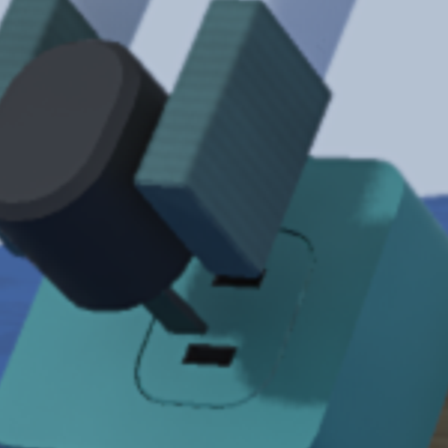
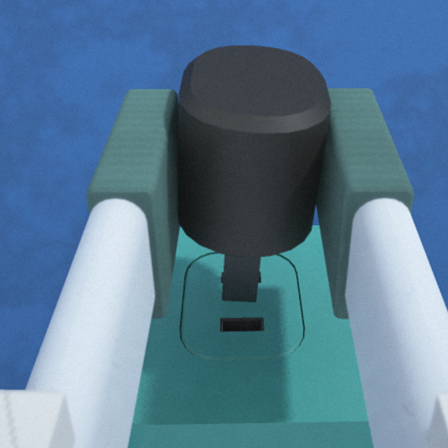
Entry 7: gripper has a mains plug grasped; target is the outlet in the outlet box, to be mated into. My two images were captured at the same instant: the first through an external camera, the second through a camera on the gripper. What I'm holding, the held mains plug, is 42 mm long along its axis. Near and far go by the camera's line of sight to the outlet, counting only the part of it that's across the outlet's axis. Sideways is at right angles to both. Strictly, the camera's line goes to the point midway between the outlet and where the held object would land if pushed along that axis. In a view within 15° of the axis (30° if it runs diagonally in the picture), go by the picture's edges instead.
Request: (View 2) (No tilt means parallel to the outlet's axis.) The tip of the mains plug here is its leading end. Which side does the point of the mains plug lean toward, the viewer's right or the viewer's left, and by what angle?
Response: The viewer's left, 4.1°
